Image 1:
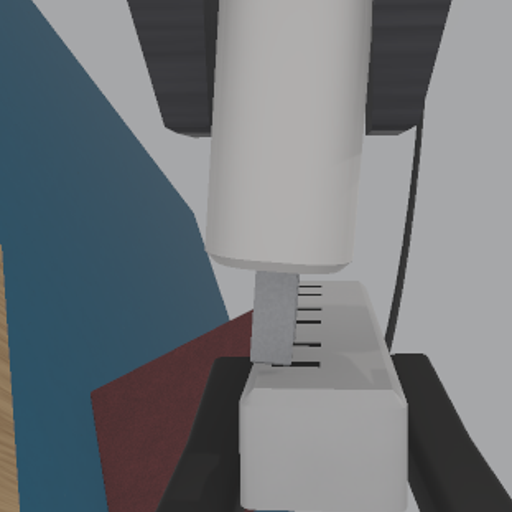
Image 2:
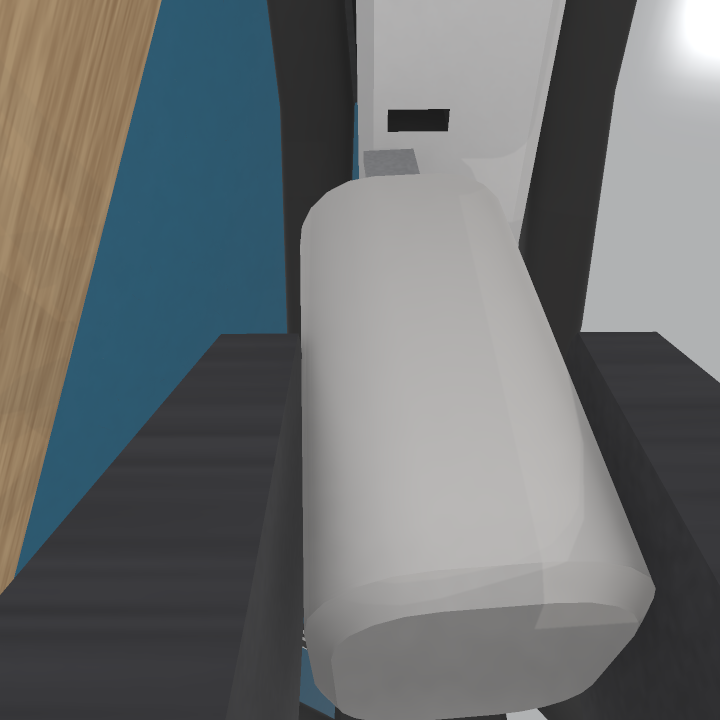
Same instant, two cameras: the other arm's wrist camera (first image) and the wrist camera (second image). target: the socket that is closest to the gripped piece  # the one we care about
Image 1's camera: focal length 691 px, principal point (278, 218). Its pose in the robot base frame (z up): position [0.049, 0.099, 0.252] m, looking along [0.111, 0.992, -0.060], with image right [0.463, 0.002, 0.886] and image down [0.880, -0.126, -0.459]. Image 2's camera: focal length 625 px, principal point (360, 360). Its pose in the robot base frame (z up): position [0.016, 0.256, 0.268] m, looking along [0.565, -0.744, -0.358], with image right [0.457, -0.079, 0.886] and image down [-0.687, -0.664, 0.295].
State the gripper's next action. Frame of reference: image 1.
Tilt the gripped piece's rear end 4° left and 2° farther from the camera, pivoting on its tip. Move the gripped piece 3.9 mm right and 3.4 mm farther from the camera. Then push it straight in.
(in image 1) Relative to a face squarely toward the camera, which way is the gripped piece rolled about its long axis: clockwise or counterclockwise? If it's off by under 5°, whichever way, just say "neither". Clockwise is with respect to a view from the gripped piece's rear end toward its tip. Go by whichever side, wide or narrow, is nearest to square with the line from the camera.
neither
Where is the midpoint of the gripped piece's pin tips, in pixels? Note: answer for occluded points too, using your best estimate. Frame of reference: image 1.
(273, 351)
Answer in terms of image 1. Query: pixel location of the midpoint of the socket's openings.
(297, 353)
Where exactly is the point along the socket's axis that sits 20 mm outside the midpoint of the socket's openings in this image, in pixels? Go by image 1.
(297, 234)
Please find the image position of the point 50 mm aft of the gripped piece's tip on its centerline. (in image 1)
(295, 36)
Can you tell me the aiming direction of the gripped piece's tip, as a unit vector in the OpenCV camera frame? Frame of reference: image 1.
[-0.07, 0.99, 0.11]
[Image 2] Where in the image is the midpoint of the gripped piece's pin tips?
(387, 197)
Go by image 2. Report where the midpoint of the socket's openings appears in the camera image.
(415, 167)
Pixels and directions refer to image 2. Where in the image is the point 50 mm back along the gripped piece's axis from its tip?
(450, 542)
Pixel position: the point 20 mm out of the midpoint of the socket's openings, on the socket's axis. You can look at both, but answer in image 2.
(425, 257)
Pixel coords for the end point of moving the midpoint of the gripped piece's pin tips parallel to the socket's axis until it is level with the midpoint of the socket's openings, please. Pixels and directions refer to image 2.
(386, 192)
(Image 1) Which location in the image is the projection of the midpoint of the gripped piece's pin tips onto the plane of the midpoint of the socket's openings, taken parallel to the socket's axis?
(273, 359)
